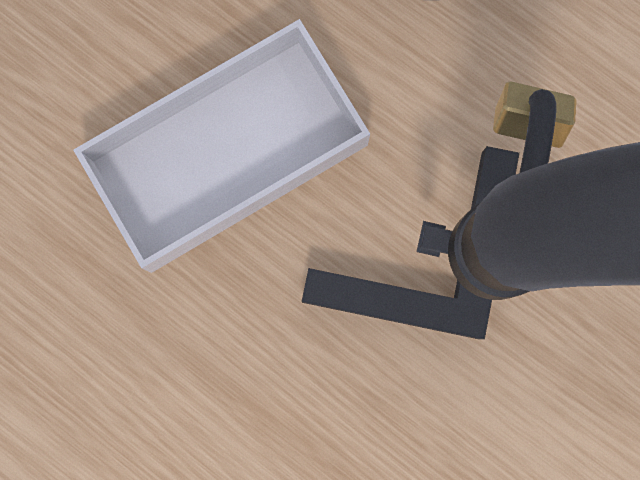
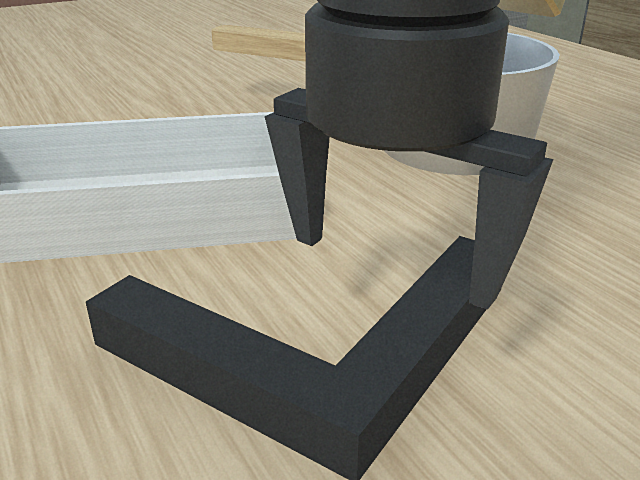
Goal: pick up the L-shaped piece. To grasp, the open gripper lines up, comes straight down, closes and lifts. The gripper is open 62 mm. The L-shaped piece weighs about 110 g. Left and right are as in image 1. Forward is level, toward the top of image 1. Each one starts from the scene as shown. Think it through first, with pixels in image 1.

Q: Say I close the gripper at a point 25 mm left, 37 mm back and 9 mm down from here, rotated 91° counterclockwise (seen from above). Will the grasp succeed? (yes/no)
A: Open fingertips: (431, 365) and (450, 272)
Their height above the table: 41 mm
Way in: clear.
Between the pads: nothing. They close 19 mm short of it.
Answer: no

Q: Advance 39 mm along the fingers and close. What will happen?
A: Open fingertips: (427, 256) and (515, 276)
Their height above the table: 11 mm
Way in: clear.
The fingers overlap it by 11 mm from their tips.
Width at the pads: 22 mm
Once gripped, the pads press on it head-on.
Weight: about 110 g
Center of mass: (437, 268), 28 mm horizontally from the middle of where it's gripped
The pads can hold that.
Answer: It's held firmly, and lifts cleanly.
